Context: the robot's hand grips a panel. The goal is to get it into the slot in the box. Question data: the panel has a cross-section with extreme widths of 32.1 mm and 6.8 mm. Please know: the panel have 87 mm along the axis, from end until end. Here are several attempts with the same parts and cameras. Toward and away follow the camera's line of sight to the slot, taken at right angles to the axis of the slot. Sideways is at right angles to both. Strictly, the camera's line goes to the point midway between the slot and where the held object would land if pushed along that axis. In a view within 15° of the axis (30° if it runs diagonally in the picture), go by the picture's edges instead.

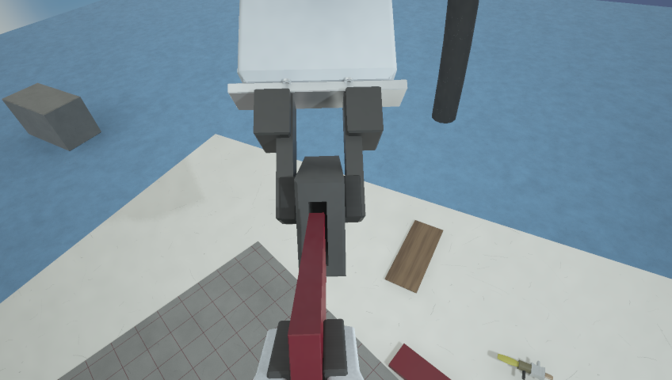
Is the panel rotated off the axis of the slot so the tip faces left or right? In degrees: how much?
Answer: 0 deg
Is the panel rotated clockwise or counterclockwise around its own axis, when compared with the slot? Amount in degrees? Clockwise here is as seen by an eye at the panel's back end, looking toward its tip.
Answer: 0 deg
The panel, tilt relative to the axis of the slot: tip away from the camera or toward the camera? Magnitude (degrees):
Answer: 0 deg
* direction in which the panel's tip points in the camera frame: [-0.02, -0.23, 0.97]
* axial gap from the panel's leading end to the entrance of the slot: 15.0 mm

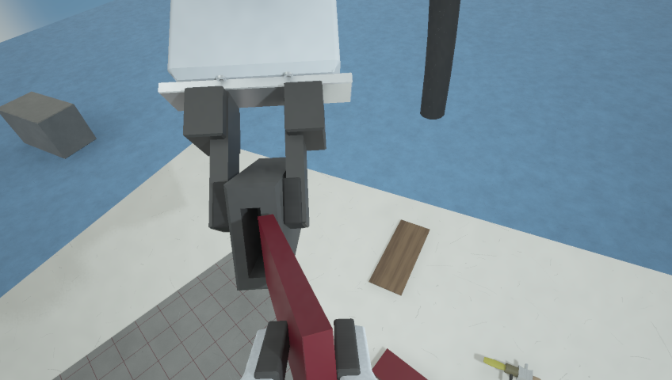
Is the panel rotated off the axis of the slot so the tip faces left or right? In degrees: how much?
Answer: left, 15 deg
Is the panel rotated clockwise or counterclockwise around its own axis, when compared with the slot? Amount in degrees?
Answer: counterclockwise, 1 deg
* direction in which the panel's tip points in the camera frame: [-0.31, -0.22, 0.92]
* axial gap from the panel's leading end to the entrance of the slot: 3.8 mm

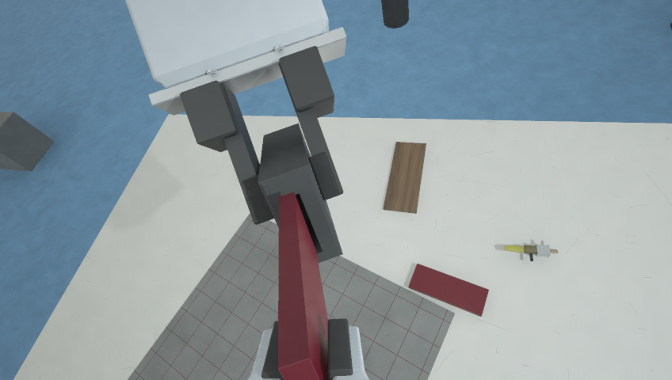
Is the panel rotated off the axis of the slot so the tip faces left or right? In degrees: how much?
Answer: right, 1 deg
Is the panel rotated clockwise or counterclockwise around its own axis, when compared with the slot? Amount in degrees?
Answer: clockwise, 2 deg
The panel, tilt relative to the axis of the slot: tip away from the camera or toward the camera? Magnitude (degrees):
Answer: away, 1 deg
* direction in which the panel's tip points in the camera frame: [-0.15, -0.39, 0.91]
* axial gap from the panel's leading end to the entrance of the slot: 8.6 mm

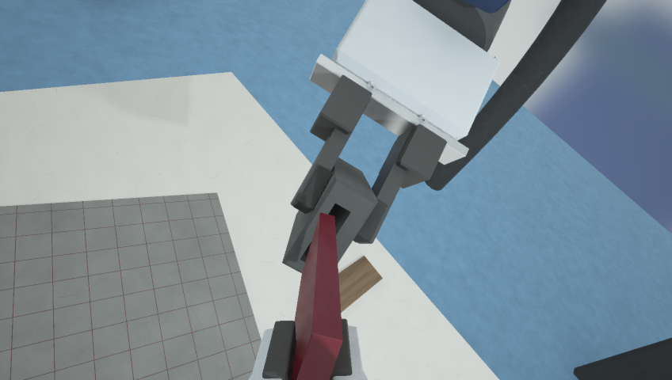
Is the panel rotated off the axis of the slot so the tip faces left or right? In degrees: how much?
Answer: 0 deg
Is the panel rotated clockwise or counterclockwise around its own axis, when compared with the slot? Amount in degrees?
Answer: counterclockwise, 15 deg
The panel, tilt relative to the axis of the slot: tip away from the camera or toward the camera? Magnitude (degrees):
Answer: 0 deg
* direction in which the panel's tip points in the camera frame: [-0.02, -0.23, 0.97]
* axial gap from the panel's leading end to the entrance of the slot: 12.1 mm

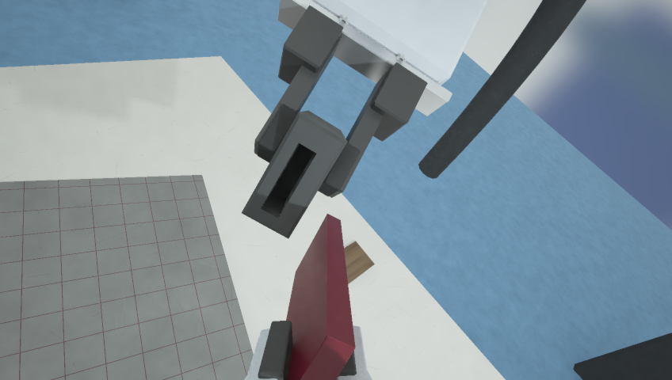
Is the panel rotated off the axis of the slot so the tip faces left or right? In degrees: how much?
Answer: 0 deg
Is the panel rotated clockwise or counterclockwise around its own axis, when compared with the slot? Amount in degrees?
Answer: counterclockwise, 3 deg
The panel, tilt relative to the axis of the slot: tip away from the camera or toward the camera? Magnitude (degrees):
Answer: 0 deg
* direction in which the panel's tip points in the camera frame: [-0.02, -0.23, 0.97]
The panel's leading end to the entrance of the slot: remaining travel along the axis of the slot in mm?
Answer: Can't tell exactly when looking along the axis: roughly 0 to 9 mm. A side view would help.

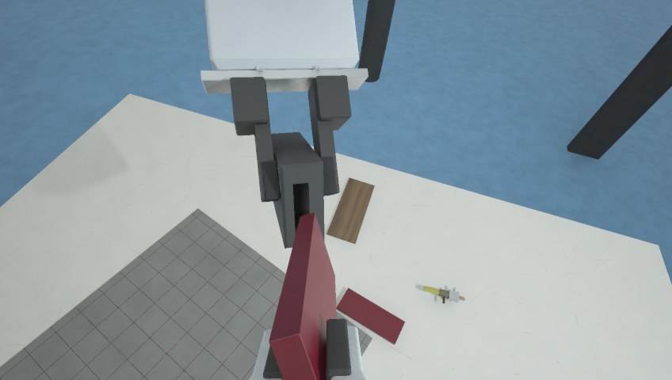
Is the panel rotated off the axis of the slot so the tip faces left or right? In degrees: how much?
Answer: right, 10 deg
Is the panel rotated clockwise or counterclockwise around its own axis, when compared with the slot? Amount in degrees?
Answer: counterclockwise, 15 deg
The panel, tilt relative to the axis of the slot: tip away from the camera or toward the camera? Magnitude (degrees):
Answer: away, 12 deg
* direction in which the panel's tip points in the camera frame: [-0.02, -0.23, 0.97]
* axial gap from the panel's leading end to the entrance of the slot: 44.9 mm

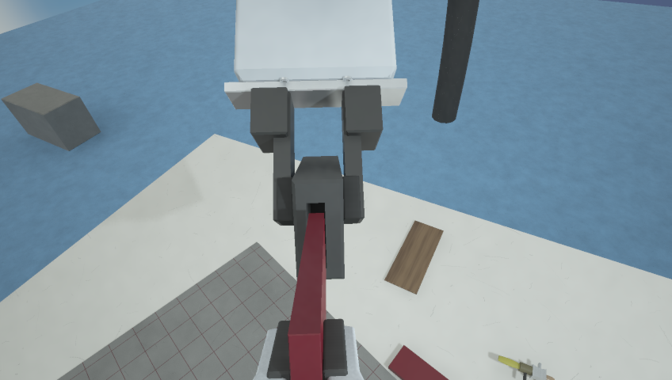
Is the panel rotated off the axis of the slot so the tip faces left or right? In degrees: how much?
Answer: 0 deg
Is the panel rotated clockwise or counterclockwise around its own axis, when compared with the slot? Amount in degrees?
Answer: 0 deg
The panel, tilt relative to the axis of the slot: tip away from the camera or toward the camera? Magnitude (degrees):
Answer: 0 deg
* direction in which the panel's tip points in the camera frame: [-0.02, -0.23, 0.97]
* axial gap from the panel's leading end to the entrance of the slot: 11.3 mm

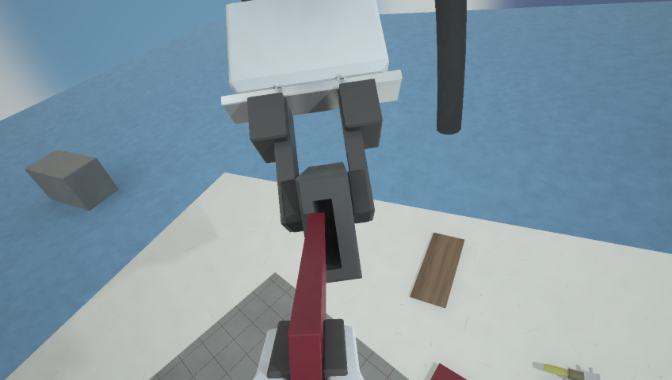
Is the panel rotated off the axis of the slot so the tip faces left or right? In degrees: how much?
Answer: left, 2 deg
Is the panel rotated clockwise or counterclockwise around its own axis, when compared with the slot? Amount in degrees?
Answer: clockwise, 7 deg
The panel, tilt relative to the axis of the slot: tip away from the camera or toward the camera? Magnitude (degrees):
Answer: toward, 5 deg
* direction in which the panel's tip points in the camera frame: [-0.02, -0.23, 0.97]
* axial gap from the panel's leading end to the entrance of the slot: 4.4 mm
